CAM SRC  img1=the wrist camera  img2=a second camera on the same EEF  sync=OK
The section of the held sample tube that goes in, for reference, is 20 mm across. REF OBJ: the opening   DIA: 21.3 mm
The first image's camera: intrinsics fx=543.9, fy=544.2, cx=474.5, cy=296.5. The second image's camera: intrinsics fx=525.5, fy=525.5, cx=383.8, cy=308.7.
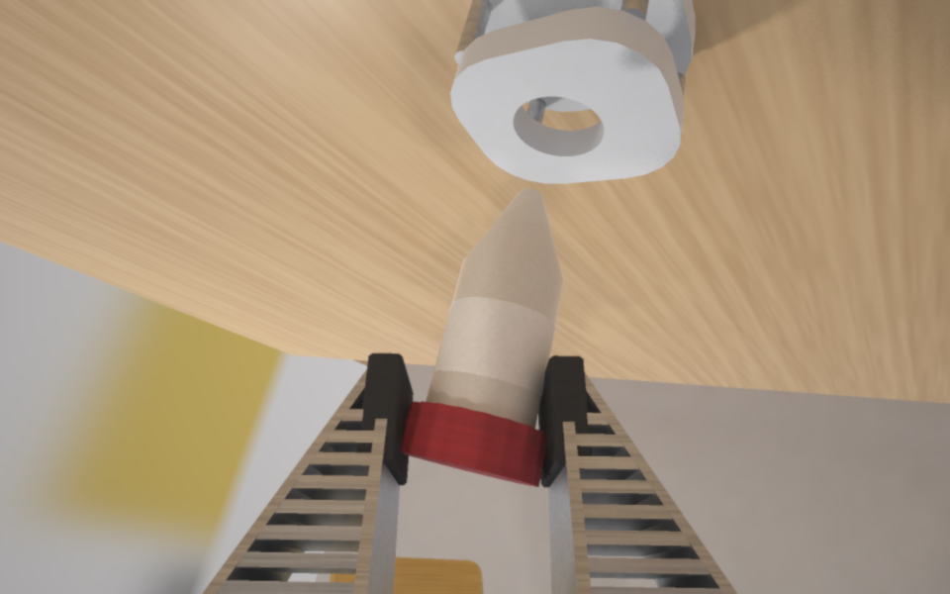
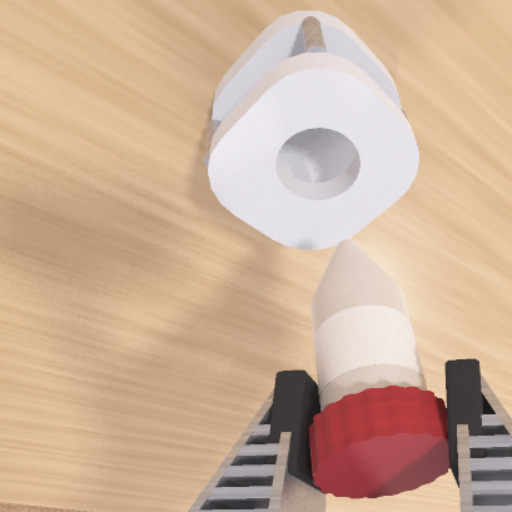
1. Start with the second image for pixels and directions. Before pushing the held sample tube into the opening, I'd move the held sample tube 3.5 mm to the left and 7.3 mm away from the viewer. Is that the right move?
No. That move goes the wrong way. Shift the held sample tube 3.5 mm to the left and 7.3 mm toward the viewer. Then slide it straight in.
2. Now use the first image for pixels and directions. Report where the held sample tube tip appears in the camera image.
(530, 195)
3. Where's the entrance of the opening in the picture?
(557, 128)
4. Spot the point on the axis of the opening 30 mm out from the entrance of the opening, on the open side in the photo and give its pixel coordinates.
(532, 243)
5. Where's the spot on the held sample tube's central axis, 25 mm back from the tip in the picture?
(504, 308)
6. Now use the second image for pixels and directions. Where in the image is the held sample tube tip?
(346, 247)
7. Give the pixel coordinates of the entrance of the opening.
(318, 166)
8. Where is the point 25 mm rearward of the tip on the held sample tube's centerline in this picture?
(361, 330)
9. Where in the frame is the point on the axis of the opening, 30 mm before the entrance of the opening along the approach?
(331, 246)
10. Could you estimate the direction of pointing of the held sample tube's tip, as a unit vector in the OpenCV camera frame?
[-0.17, -0.75, 0.64]
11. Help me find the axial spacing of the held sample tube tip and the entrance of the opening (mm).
23.2
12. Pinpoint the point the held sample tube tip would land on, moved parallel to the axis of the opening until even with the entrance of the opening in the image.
(336, 187)
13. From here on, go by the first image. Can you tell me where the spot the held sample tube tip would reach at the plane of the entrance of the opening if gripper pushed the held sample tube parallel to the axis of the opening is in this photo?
(551, 104)
